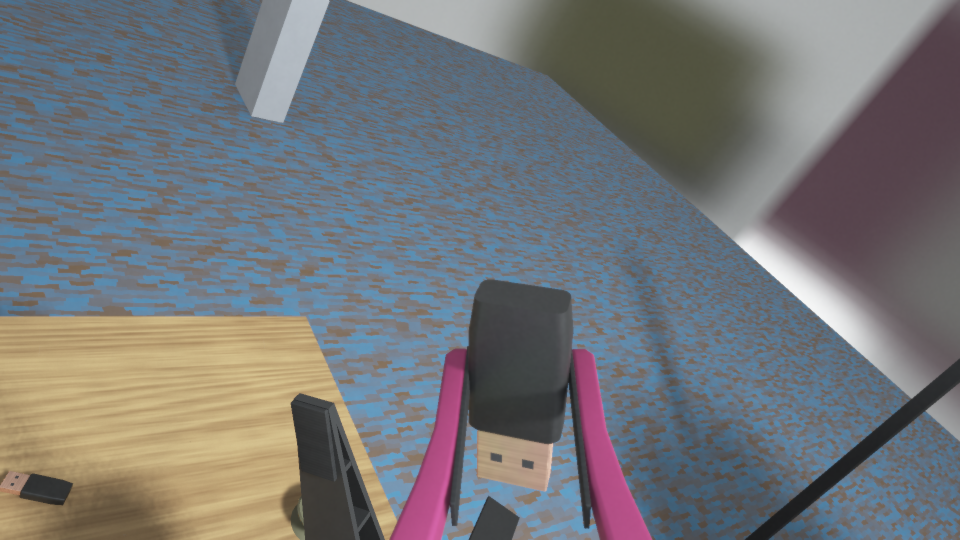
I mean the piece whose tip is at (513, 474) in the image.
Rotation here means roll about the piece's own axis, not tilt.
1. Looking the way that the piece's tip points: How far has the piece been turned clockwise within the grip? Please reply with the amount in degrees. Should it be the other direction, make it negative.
+12

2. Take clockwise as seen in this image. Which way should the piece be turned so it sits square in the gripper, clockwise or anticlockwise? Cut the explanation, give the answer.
Anticlockwise

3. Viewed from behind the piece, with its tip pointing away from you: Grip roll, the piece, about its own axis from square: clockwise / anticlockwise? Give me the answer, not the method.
Clockwise
